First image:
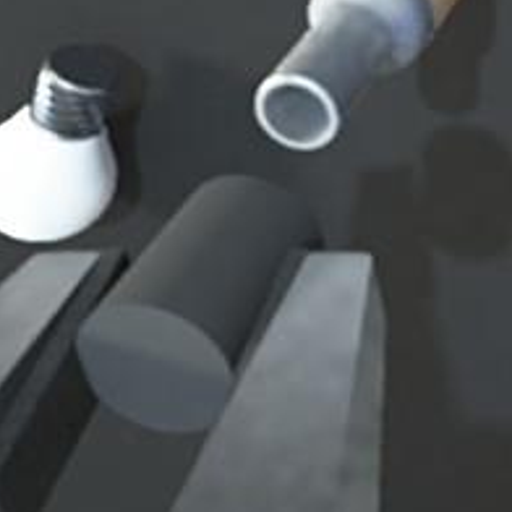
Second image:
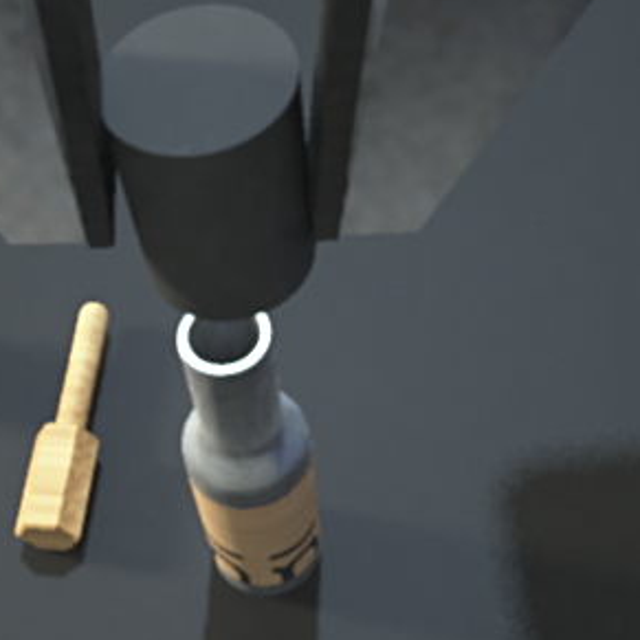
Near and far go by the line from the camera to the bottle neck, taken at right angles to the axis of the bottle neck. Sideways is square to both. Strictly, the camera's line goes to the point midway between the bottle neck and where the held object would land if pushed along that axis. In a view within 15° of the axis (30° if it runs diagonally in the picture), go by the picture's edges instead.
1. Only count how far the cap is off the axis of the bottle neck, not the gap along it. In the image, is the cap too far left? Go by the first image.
No
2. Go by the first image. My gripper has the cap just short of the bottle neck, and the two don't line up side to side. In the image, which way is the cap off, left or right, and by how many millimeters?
Right, 4 mm
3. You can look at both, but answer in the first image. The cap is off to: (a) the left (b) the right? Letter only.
b
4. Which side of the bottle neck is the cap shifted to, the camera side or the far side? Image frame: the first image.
The far side, 1 mm.
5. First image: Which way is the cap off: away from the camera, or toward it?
away
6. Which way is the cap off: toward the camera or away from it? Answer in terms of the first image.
Away from the camera, 1 mm.
